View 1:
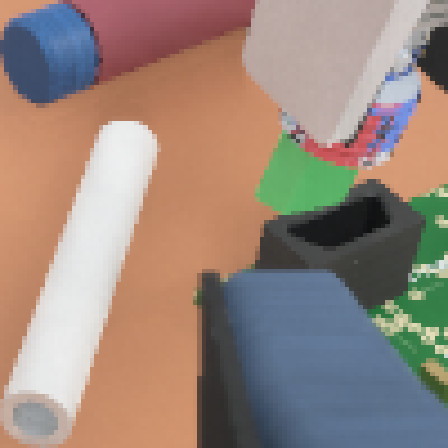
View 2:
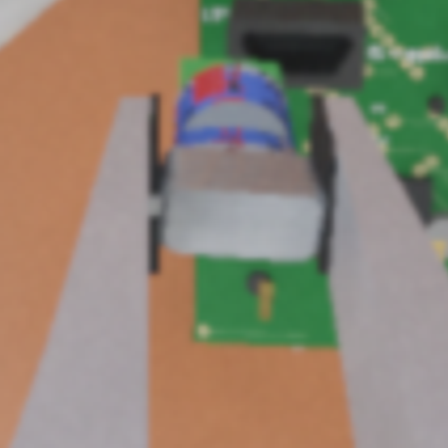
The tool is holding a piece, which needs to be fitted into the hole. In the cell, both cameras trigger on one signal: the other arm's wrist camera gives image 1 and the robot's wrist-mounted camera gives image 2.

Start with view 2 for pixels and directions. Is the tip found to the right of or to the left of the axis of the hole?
left

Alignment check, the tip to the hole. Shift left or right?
right
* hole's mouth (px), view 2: (296, 55)
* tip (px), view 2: (227, 72)
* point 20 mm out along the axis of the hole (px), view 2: (293, 96)

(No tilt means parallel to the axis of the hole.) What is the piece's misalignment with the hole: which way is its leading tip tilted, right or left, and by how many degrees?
Left, 7 degrees
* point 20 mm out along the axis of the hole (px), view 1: (372, 107)
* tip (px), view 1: (304, 198)

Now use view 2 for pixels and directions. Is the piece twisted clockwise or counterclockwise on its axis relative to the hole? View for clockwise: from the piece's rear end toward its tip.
clockwise

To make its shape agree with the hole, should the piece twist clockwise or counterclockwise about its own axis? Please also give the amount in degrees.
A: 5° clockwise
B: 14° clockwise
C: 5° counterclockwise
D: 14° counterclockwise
C
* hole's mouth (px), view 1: (345, 221)

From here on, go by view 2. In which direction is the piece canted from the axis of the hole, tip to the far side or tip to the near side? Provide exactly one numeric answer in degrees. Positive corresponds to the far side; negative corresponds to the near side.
-7
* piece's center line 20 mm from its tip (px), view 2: (233, 135)

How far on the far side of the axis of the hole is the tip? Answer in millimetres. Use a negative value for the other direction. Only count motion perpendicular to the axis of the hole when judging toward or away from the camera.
+1.6

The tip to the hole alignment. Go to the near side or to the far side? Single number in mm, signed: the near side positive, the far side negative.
+1.6
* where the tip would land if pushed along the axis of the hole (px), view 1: (293, 246)
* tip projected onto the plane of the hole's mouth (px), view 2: (231, 56)
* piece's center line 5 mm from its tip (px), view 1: (317, 171)
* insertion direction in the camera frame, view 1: [-0.06, 0.80, 0.60]

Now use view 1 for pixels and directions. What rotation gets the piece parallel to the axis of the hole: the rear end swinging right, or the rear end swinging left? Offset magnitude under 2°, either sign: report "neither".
left

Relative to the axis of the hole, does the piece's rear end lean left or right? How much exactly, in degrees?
right, 10°
